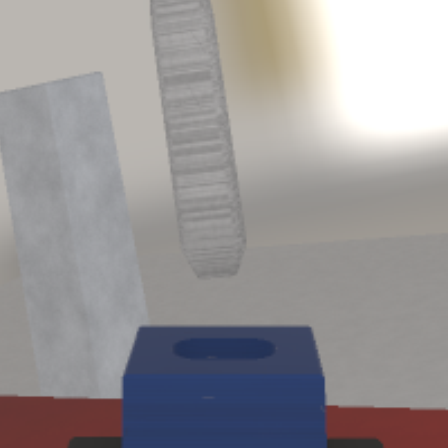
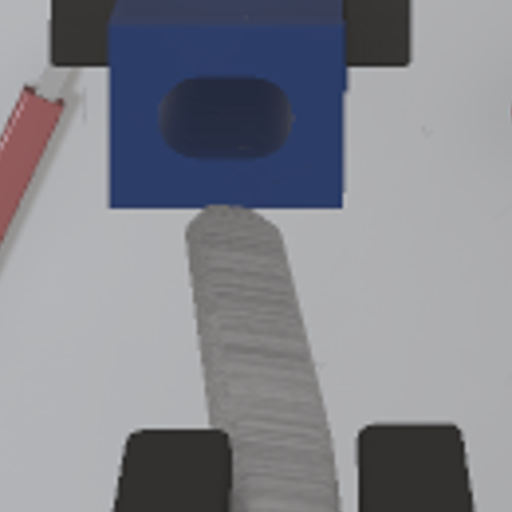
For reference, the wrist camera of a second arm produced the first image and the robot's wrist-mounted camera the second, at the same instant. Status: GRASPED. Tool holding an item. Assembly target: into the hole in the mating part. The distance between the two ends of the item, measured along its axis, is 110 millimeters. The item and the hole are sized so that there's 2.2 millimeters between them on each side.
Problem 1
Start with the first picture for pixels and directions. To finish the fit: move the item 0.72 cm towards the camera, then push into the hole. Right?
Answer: Not yet. Tilt the item's back end 8 degrees right and 2 degrees towards the camera, pivoting on its leading end. Twist it 12 degrees counterclockwise, as seen from its back end. Then make that move, and slide it straight in.
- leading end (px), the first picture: [217, 275]
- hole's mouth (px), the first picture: [224, 348]
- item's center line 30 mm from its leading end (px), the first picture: [188, 62]
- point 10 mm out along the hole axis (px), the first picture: [223, 269]
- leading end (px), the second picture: [230, 218]
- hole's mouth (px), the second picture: [225, 118]
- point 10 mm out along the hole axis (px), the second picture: [220, 157]
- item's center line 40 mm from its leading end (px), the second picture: [278, 469]
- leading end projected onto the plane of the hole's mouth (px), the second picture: [233, 186]
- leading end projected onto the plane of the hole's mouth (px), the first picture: [218, 330]
